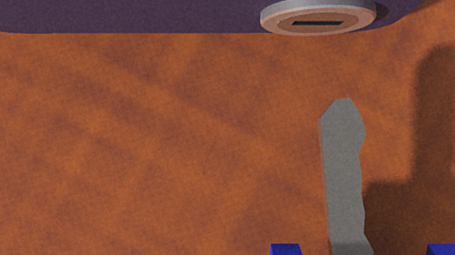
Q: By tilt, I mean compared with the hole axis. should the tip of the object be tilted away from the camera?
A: yes
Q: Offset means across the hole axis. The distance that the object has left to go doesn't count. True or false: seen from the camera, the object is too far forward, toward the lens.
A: True
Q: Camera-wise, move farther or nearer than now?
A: Farther
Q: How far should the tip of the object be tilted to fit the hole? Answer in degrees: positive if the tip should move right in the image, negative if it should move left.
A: +3°
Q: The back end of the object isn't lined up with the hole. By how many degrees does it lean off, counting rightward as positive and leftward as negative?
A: +3°
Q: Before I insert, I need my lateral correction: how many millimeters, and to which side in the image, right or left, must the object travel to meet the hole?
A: 3.5 mm, left
